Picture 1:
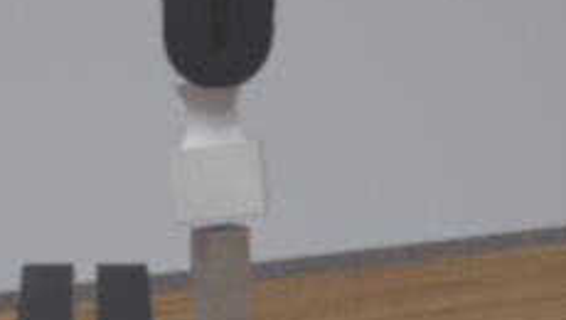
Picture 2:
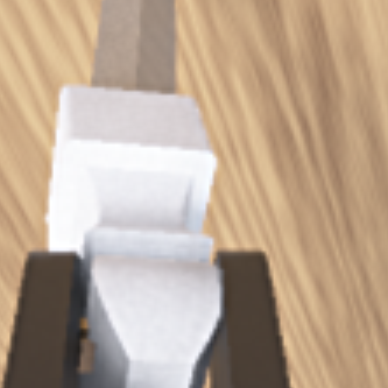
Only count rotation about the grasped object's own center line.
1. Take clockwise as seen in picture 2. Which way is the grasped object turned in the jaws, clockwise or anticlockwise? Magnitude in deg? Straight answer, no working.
clockwise, 8.4°
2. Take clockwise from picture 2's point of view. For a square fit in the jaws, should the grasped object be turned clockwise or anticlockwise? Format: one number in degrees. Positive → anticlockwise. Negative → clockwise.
8.4
